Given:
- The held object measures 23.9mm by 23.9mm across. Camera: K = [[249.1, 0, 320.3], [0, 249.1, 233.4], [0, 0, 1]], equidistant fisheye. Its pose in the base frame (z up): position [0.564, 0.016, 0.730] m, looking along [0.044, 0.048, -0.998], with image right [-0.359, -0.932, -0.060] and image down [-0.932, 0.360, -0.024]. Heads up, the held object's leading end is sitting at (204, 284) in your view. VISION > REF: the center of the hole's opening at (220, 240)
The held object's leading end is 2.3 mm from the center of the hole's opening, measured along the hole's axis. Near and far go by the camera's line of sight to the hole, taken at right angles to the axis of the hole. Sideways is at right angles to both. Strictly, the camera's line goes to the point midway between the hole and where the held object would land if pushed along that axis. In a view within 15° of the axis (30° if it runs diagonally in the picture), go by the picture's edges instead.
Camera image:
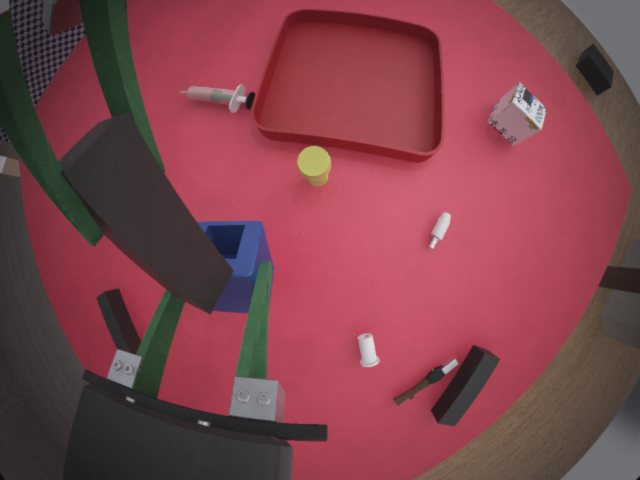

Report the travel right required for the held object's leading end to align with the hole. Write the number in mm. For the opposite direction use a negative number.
+19.1
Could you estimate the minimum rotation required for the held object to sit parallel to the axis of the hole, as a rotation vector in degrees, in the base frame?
[6, 3, -4]
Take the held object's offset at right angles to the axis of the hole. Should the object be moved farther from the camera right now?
Yes
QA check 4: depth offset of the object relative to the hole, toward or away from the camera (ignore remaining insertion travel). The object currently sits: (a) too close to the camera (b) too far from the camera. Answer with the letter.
a
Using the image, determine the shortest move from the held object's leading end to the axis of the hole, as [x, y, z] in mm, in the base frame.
[21.5, -7.3, -19.6]
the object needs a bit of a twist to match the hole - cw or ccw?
ccw
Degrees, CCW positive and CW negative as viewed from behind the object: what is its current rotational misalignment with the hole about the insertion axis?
-19°
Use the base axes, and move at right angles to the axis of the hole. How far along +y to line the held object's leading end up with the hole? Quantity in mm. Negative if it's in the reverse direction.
-7.3
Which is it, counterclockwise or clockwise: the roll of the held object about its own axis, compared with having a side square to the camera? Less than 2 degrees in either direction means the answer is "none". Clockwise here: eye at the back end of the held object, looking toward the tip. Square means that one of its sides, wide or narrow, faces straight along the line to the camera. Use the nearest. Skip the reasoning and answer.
counterclockwise
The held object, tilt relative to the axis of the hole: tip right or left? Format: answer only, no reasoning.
right
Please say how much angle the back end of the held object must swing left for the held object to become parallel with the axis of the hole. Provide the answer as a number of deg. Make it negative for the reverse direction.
-8
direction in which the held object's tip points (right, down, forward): [0.11, 0.60, 0.79]
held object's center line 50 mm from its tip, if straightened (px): (156, 208)
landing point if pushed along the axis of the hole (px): (206, 287)
